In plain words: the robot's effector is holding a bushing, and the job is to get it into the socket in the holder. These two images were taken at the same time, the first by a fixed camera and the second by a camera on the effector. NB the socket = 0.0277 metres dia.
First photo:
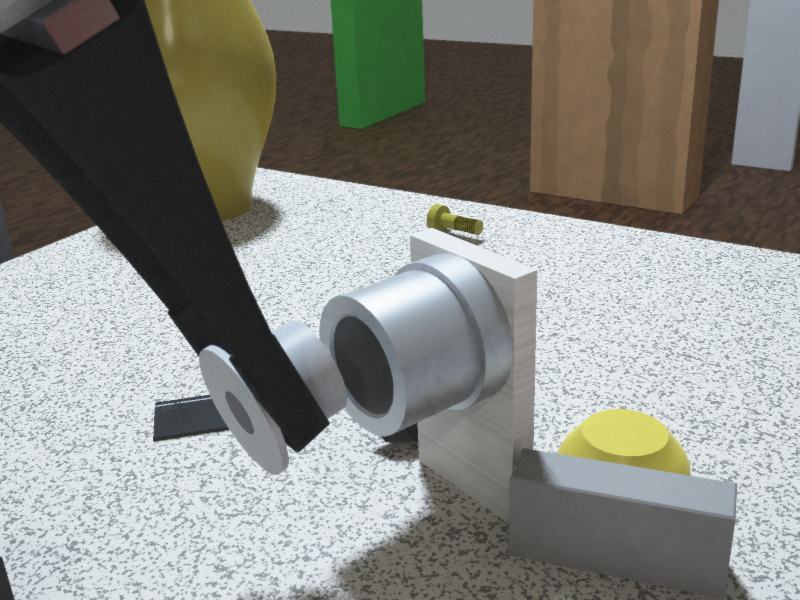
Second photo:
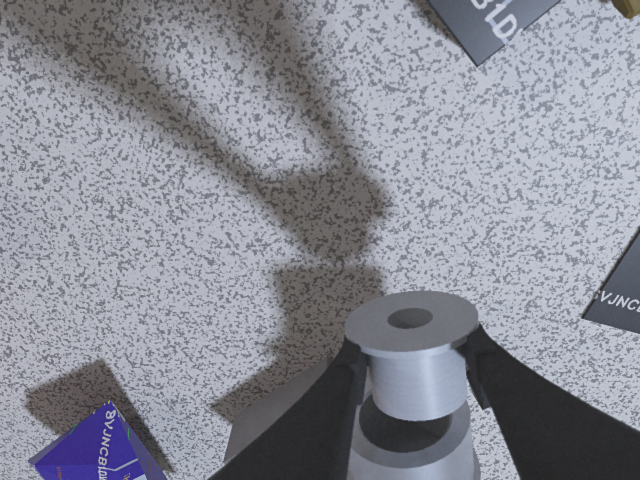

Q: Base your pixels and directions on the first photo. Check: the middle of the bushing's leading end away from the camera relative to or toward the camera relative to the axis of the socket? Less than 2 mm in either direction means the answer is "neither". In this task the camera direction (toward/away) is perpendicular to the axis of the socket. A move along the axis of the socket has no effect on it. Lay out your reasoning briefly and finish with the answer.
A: The first photo: leading end at [315, 365], socket at [360, 366]
The second photo: leading end at [419, 391], socket at [403, 413]
Let g be the gap along the axis, d the offset away from the first photo's camera, and s the offset downward in the first photo
s ≈ -4.7 mm
In the first photo it looks 10.9 mm out along the axis: 0.88 g + 0.48 d + 0.01 s = 10.9
In the second photo it looks 5.6 mm across the axis (right is positive): 0.86 d - 0.51 s = 5.6
Solving: g = 10.4 mm, d = 3.7 mm
Final answer: away

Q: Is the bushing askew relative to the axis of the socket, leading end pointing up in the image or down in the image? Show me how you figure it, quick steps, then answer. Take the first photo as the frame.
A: Leading end at [315, 365]
20 mm back along its center line: [252, 404]
If it were straight, that would be at [248, 391]
The difference has a component of 13.6 px down in the image
At about 3.95 px/mm, that's 13.6 / 3.95 = 3.4 mm
Its back end leans asin(3.4 / 20) = 10° that way, so its leading end points up in the image
Final answer: up

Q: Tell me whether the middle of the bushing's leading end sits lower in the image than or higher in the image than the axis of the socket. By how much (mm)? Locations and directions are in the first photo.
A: higher, 4.7 mm

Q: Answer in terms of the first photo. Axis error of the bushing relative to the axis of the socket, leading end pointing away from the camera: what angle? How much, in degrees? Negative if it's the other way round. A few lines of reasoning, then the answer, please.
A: Leading end at [315, 365]
20 mm back along its center line: [252, 404]
If it were straight, that would be at [248, 391]
The difference has a component of 3.1 px away from the camera
At about 1.5 px/mm, that's 3.1 / 1.5 = 2.1 mm
Its back end leans asin(2.1 / 20) = 6° that way, so its leading end points toward the camera
Final answer: -6
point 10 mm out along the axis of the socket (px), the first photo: [329, 379]
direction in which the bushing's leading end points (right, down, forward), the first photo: [0.76, -0.47, 0.45]
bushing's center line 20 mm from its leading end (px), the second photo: [411, 330]
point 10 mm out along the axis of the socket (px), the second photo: [399, 389]
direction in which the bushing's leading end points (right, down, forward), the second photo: [0.17, 0.94, 0.30]
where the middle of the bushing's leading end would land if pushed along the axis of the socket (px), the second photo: [422, 416]
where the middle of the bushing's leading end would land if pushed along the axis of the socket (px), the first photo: [347, 352]

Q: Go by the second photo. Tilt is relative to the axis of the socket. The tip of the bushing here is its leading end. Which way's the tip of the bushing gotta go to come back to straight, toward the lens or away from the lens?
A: Away
